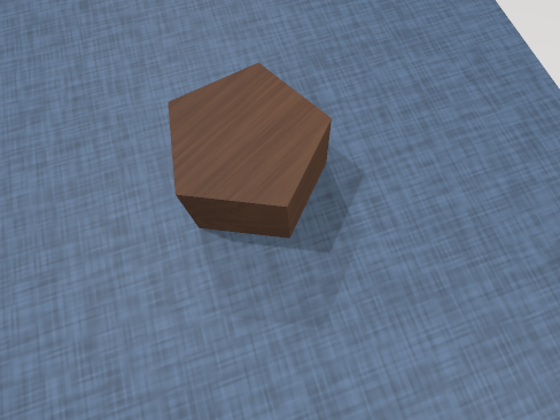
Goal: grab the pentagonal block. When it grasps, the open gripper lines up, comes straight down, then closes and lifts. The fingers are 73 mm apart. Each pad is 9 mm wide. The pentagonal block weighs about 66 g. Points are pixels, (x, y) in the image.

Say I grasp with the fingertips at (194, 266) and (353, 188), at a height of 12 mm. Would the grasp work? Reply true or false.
false
